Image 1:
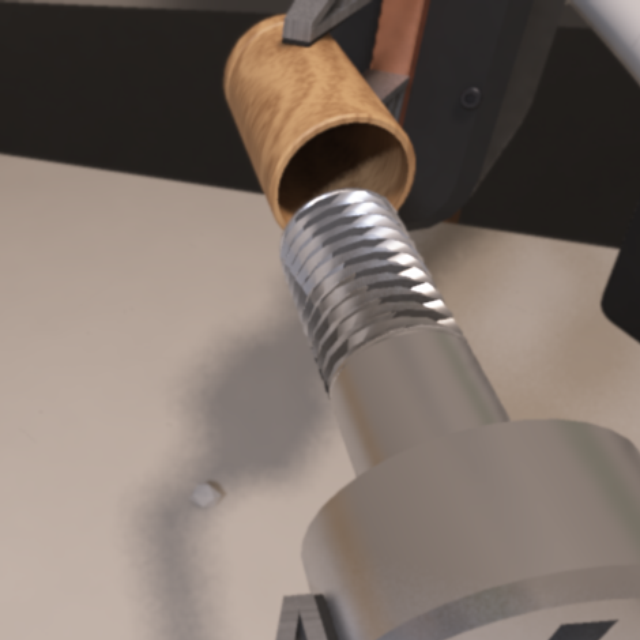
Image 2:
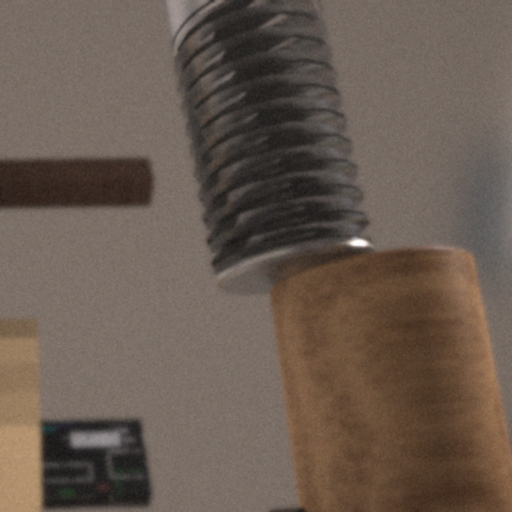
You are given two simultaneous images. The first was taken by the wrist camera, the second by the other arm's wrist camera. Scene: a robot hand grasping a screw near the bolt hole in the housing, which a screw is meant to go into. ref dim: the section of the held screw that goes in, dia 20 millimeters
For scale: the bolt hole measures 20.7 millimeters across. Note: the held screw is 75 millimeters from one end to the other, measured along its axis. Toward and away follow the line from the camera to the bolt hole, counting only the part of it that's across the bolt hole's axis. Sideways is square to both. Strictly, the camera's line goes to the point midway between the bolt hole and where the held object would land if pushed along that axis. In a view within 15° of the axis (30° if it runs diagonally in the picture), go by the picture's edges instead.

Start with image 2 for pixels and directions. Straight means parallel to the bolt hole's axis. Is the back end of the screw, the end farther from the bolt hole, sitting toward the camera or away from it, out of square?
Toward the camera
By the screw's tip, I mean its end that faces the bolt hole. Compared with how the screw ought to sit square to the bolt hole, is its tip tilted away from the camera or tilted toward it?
Away from the camera
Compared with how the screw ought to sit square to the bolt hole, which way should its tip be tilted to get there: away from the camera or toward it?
Toward it
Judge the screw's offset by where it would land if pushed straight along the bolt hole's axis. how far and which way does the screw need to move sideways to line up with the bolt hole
8.2 mm right
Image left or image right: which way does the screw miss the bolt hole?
Image left
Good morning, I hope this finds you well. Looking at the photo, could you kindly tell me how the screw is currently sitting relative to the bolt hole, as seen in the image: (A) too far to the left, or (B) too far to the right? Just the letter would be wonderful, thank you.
A
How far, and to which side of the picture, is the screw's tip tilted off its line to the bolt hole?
3° to the right
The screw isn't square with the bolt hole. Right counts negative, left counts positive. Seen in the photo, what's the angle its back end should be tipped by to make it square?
-3°
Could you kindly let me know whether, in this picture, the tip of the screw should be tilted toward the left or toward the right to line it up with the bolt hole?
The tip should be tilted toward the left.
